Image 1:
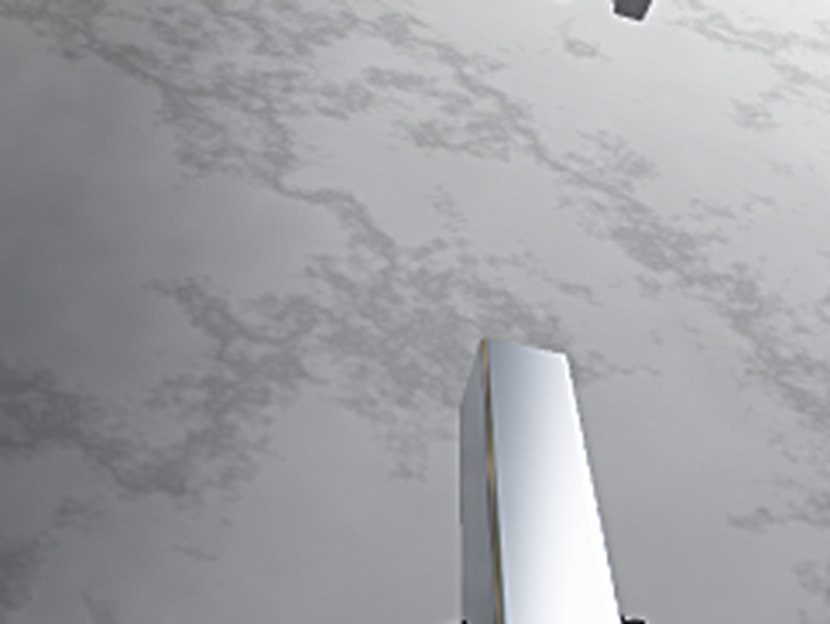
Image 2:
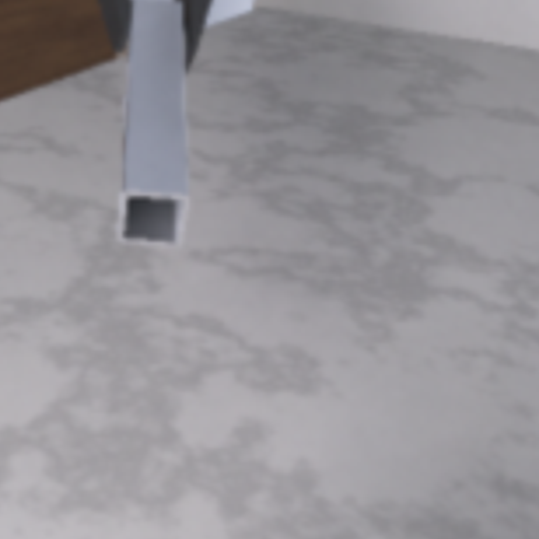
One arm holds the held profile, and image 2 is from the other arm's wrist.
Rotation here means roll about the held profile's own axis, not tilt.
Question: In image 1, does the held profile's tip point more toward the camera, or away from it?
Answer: Away

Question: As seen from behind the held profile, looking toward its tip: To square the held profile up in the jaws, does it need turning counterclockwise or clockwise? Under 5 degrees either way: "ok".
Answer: Counterclockwise

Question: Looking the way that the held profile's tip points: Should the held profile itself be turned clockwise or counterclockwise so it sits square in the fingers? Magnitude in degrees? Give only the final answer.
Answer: Counterclockwise, 15.2 degrees
